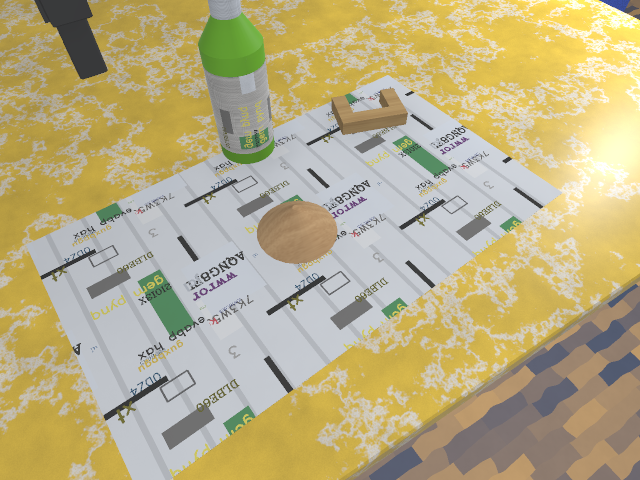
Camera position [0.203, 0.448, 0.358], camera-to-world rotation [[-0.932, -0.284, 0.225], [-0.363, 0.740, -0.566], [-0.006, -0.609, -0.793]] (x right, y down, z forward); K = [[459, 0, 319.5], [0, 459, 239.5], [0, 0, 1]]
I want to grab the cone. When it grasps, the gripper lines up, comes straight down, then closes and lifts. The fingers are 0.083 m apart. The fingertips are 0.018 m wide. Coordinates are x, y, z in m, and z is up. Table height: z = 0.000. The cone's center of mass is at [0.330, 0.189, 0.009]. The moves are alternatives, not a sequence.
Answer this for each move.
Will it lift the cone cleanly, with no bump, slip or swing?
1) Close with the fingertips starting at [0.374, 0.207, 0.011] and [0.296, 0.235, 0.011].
No
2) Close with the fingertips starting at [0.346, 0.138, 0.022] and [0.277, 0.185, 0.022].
No
